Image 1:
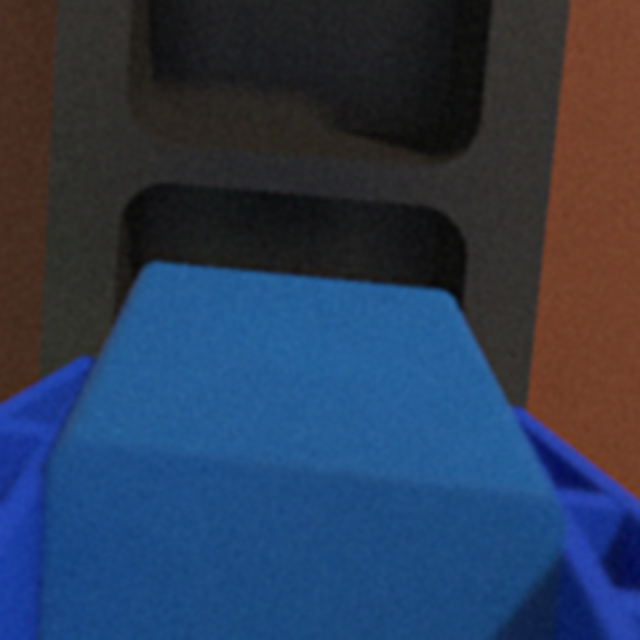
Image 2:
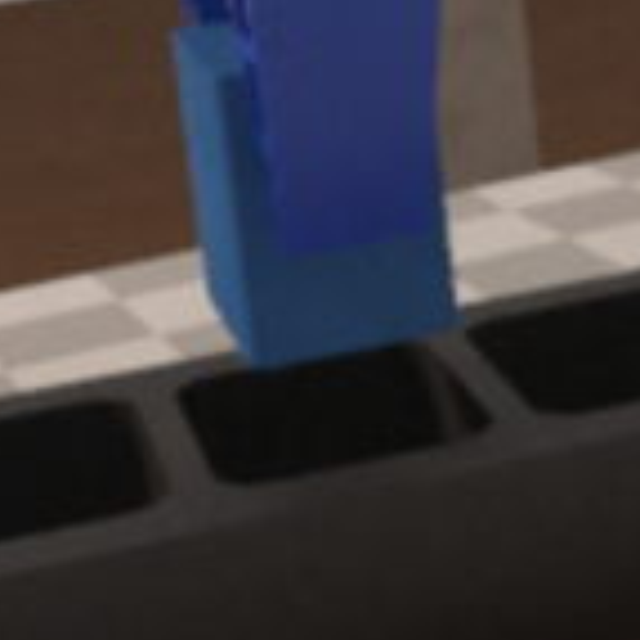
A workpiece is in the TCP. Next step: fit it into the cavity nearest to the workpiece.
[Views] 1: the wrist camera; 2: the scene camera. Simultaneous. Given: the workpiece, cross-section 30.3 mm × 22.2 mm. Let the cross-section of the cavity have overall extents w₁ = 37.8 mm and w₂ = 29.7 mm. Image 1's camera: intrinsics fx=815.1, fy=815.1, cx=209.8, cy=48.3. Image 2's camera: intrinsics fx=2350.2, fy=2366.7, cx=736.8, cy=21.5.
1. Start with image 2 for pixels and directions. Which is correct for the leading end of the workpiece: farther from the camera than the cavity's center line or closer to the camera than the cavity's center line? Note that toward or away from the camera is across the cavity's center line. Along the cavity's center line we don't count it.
Farther
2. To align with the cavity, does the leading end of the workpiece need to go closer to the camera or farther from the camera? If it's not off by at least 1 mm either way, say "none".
none
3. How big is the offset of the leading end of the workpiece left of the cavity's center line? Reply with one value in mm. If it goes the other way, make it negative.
-1.3
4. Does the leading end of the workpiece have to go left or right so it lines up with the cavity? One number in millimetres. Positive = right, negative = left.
-1.3
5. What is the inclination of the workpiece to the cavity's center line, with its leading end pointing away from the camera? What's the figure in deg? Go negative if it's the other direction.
0
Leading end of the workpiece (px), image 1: x=287, y=387
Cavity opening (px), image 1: x=283, y=326
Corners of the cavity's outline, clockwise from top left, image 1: x=121, y=178, x=472, y=209, x=446, y=474, x=106, y=435
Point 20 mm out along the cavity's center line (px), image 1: x=282, y=425
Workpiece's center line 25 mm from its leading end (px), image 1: x=288, y=575
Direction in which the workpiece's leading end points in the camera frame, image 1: [0.09, -0.09, 0.99]
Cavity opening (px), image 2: x=328, y=406
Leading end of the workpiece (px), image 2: x=329, y=310
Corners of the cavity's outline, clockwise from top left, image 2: x=167, y=383, x=419, y=332, x=506, y=431, x=221, y=494
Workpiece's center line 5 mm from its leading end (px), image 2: x=323, y=266
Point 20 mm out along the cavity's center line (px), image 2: x=306, y=230
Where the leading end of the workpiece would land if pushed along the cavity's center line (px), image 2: x=340, y=402
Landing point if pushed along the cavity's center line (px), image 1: x=287, y=339
